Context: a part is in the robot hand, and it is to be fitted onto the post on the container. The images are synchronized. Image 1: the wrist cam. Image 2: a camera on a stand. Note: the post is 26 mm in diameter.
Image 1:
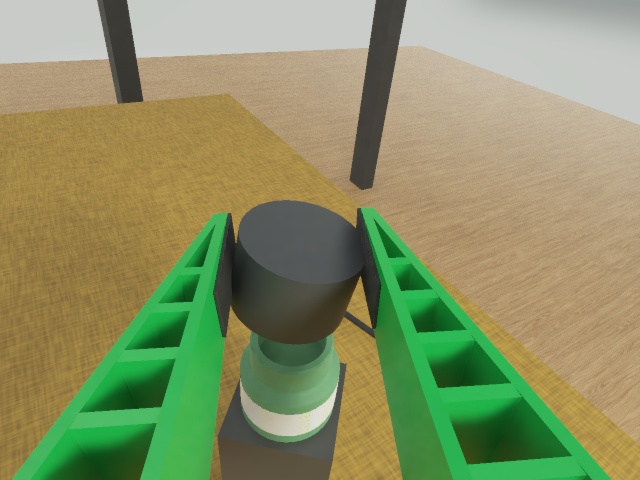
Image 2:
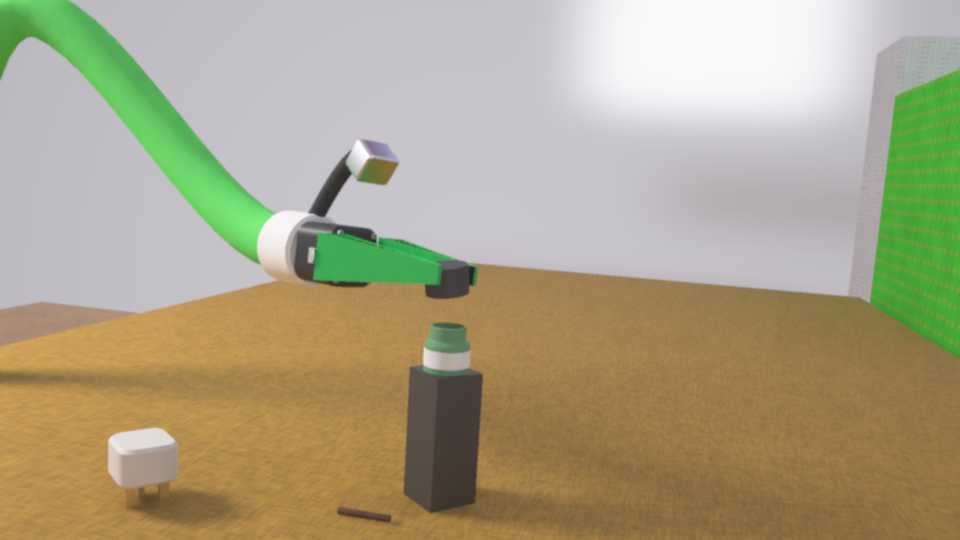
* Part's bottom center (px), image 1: [288, 297]
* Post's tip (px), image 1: [292, 337]
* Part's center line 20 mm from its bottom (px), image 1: [304, 239]
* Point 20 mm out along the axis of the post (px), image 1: [295, 290]
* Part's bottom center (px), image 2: [447, 293]
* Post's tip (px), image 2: [448, 325]
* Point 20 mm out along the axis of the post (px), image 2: [450, 297]
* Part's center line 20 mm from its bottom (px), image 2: [445, 265]
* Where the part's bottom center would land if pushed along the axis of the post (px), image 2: [445, 324]
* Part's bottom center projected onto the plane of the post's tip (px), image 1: [284, 350]
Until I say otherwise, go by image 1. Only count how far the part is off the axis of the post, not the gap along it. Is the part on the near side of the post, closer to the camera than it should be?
Yes
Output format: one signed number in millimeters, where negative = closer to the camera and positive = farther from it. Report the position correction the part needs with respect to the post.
5
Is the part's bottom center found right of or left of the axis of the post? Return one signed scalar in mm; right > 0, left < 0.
-2
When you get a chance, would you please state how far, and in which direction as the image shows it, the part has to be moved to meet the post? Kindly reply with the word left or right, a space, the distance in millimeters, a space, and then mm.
right 2 mm
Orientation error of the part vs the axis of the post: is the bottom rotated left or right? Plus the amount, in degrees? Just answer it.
Left, 9°
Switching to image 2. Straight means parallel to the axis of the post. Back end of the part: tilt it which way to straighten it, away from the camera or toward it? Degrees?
Away from the camera, 6°
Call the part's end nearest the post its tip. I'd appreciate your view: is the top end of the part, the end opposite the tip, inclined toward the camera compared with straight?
Yes
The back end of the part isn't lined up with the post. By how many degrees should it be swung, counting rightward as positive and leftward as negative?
+7°
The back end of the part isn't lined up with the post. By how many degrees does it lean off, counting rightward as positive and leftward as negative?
-7°
